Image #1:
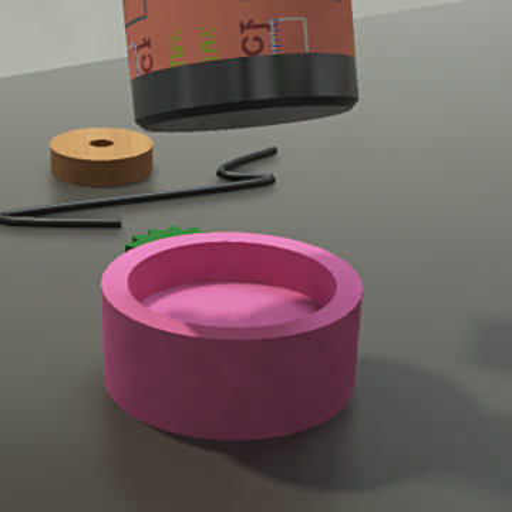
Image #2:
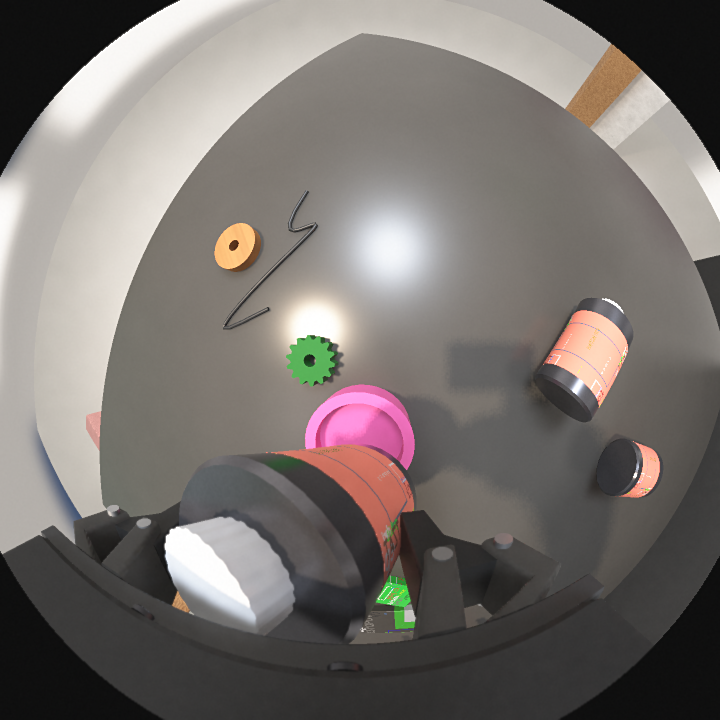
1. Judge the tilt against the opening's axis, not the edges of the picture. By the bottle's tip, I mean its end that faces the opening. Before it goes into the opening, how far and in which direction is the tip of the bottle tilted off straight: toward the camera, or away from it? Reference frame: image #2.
15° away from the camera

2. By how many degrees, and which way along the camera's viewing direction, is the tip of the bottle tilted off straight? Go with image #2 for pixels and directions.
15° away from the camera

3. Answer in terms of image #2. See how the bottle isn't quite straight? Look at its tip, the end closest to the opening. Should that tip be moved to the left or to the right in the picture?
Left

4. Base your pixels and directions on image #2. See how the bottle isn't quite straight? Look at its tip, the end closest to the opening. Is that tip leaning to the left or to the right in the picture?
Right

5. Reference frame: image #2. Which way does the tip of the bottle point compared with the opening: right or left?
Right

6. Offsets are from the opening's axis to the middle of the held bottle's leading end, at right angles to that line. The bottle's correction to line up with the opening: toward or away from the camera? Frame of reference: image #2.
Toward

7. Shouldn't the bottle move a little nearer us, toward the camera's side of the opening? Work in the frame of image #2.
Yes

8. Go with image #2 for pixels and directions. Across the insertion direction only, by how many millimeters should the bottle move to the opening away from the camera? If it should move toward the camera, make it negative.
-6.5 mm

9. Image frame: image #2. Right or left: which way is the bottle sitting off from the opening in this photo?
right

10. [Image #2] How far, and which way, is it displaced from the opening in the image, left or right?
7.0 mm right
